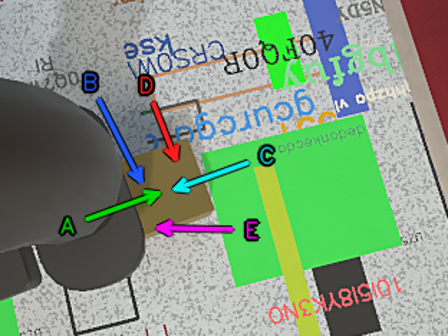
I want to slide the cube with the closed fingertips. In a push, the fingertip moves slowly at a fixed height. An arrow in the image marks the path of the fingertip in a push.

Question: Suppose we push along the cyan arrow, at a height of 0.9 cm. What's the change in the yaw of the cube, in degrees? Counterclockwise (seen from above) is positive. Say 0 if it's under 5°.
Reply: 0
